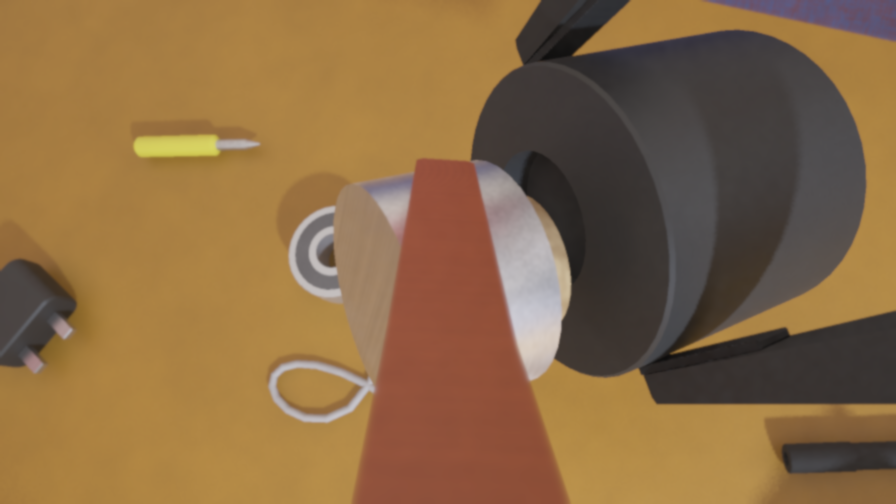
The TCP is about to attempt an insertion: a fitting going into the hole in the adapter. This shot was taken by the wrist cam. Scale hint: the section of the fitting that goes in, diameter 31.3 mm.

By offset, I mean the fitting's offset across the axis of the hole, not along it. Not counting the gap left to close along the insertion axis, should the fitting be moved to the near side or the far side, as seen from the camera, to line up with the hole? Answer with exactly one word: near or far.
far
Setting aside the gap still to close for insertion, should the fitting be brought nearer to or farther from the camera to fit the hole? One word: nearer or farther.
farther
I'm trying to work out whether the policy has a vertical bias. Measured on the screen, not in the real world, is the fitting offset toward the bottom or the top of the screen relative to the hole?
Bottom
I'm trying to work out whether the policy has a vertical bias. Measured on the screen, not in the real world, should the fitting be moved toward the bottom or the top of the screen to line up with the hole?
Top
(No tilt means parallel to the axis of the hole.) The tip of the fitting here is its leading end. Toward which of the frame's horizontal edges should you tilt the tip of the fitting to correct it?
Toward the top edge
